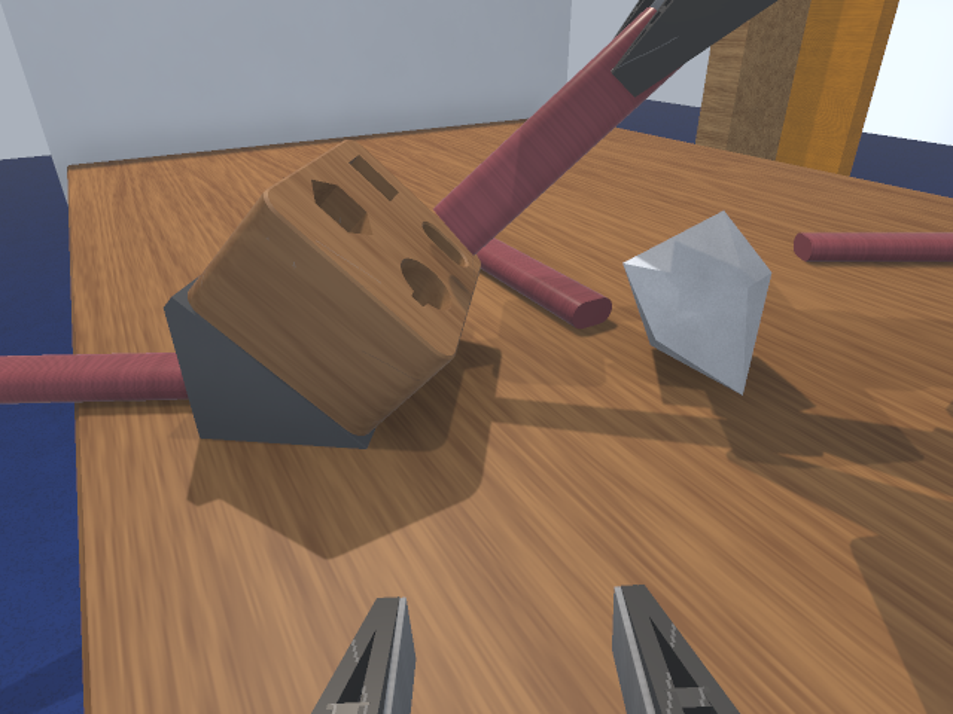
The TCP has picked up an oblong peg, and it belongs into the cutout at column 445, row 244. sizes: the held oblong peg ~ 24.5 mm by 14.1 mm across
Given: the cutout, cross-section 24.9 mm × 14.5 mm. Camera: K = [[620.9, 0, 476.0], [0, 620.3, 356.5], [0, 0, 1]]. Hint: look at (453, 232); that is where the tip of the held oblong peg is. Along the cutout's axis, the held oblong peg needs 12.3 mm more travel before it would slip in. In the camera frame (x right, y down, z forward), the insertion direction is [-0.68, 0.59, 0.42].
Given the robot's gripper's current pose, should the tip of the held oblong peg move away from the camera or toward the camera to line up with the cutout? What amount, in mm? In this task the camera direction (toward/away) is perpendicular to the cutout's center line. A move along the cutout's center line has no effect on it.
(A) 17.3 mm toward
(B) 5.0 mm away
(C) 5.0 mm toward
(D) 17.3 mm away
D
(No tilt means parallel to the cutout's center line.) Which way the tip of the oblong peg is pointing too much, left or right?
It points too much to the left.
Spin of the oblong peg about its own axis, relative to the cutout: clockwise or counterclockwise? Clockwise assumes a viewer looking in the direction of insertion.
clockwise
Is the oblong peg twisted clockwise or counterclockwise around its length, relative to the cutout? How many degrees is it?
clockwise, 19.3°
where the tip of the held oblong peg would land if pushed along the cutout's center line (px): (433, 253)
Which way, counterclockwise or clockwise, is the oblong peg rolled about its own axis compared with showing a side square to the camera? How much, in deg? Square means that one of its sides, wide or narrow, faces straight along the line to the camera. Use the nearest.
clockwise, 12.1°
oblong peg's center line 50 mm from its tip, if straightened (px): (546, 138)
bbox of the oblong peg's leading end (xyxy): [432, 208, 474, 255]
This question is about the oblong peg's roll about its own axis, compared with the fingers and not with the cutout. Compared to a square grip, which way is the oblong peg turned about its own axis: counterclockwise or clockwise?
clockwise
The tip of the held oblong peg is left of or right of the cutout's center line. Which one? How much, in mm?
left, 1.1 mm
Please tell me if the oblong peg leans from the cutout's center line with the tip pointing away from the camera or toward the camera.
toward
